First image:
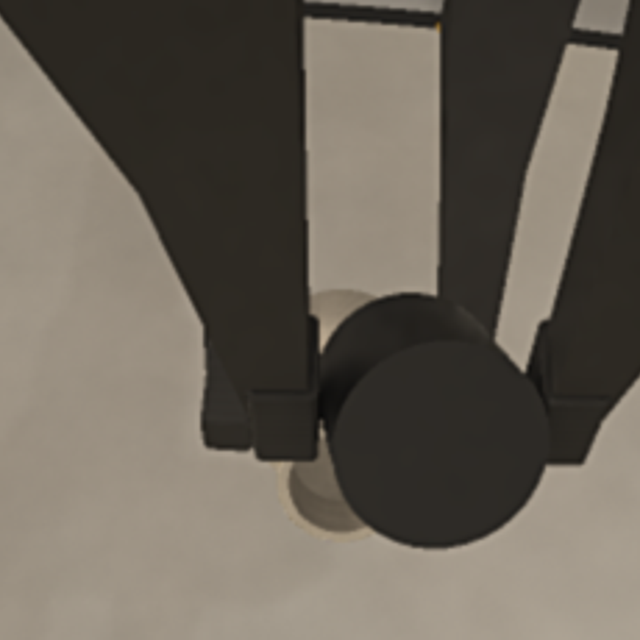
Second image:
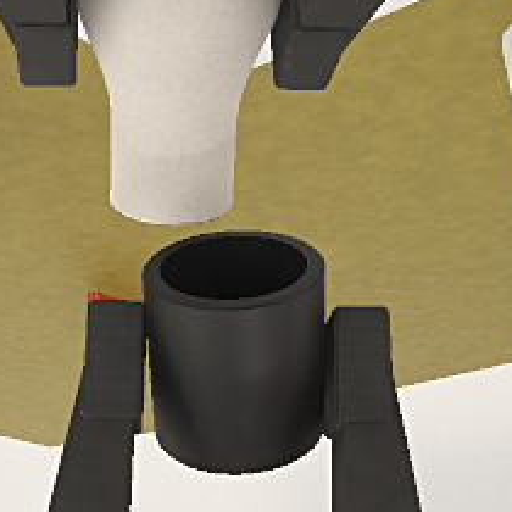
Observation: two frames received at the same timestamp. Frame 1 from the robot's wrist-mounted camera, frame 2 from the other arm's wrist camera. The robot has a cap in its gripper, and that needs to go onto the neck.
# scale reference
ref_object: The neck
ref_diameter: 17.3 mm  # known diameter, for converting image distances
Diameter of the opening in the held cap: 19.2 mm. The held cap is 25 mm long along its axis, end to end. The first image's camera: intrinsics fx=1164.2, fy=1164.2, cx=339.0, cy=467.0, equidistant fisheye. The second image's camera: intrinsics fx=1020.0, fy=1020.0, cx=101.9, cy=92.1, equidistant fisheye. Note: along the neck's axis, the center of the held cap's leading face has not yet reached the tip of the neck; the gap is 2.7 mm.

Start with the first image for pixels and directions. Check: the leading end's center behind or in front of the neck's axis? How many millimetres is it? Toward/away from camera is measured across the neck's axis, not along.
14.0 mm in front

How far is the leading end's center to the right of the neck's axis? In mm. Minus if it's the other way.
9.6

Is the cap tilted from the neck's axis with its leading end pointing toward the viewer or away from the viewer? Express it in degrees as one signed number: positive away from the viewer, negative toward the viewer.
-1

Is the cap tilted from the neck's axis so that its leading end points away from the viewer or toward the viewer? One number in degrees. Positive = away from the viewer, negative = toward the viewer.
-1

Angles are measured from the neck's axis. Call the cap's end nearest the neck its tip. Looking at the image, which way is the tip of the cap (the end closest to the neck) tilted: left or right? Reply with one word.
left

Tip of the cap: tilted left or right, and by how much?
Left by 6°
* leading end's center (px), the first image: [407, 383]
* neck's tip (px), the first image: [341, 484]
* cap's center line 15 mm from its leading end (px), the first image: [427, 420]
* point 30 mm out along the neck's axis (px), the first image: [340, 581]
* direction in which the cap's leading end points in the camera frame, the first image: [-0.10, -0.35, 0.93]
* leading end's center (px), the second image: [233, 265]
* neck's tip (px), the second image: [171, 202]
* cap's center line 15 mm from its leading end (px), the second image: [237, 365]
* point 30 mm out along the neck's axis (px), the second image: [163, 384]
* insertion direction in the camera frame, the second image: [0.01, -0.97, -0.26]
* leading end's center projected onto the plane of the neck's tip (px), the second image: [234, 246]
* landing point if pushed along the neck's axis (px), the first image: [406, 377]
